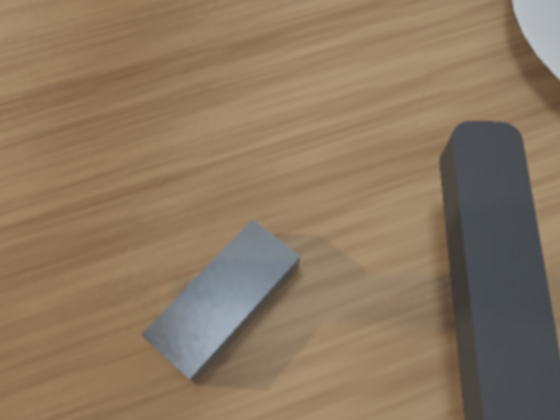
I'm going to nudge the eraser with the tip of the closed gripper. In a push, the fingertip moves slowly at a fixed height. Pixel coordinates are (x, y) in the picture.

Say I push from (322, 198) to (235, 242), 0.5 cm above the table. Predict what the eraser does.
It slides, and turns counterclockwise by about 15° (seen from above).
